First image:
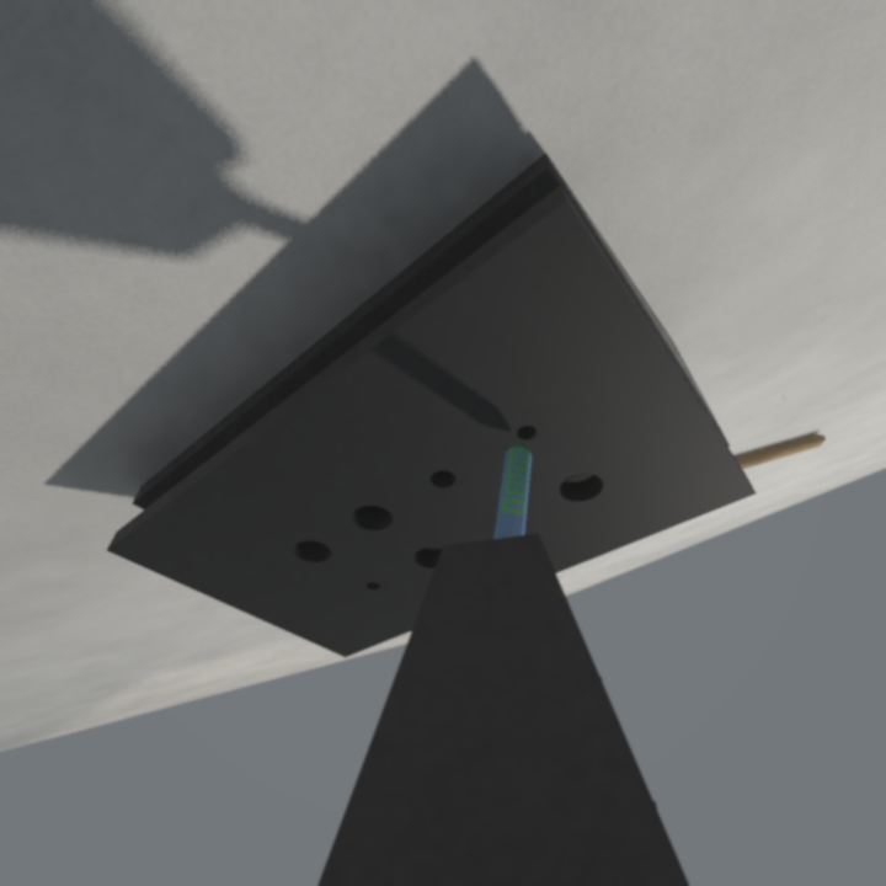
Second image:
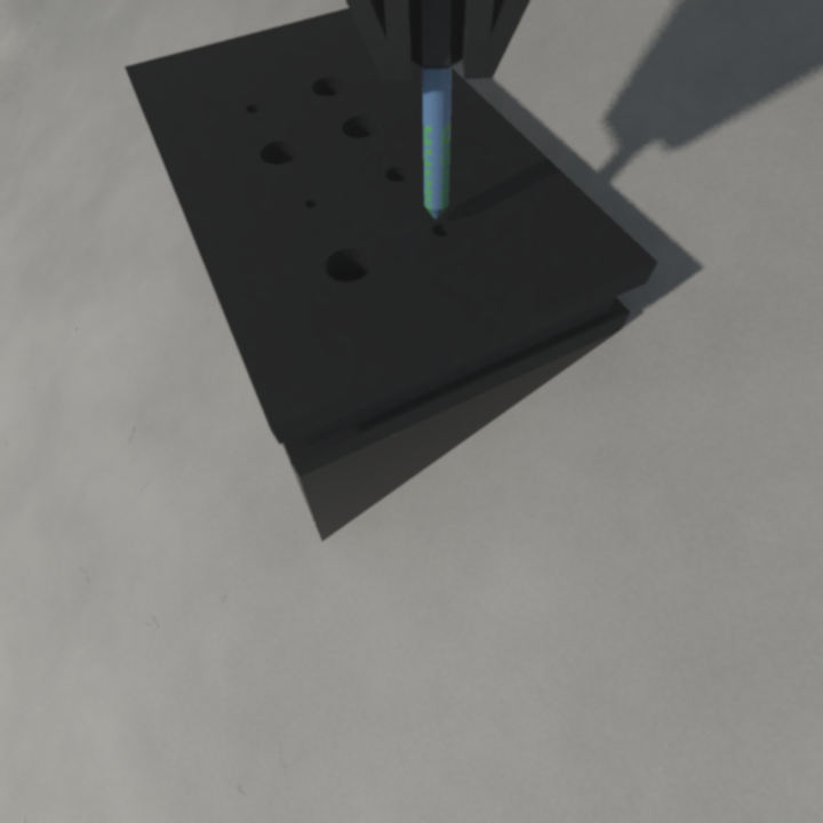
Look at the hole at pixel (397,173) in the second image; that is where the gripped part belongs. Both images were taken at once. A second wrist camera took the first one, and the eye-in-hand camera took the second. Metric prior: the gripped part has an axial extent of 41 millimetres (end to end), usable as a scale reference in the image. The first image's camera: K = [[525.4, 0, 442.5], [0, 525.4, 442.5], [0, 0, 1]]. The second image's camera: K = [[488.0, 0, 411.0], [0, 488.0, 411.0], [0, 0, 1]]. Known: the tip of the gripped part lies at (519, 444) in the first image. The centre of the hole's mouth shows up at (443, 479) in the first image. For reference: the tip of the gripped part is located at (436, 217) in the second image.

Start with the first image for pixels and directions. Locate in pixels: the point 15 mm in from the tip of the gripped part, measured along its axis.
(511, 520)
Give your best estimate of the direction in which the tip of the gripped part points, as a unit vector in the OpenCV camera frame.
[0.18, -0.72, 0.67]
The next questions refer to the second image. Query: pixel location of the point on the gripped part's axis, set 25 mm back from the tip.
(437, 41)
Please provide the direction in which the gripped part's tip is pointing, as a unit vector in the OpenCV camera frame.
[0.04, 0.64, 0.77]
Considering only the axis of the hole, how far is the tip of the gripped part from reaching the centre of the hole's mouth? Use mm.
1.6 mm
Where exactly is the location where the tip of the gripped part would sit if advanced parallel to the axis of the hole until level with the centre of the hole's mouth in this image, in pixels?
(436, 224)
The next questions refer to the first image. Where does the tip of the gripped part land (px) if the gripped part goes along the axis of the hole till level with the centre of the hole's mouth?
(518, 437)
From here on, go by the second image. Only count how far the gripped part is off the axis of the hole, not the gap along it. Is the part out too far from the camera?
No
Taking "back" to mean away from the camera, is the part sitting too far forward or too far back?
too far forward
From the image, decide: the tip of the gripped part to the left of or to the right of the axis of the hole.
Right
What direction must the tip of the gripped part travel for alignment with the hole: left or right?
Left
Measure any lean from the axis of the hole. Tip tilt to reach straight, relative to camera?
11° away from the camera.
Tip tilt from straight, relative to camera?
11° toward the camera.
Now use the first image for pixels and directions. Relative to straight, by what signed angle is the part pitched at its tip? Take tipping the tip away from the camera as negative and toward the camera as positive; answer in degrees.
+2°
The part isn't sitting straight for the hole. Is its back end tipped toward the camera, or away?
Away
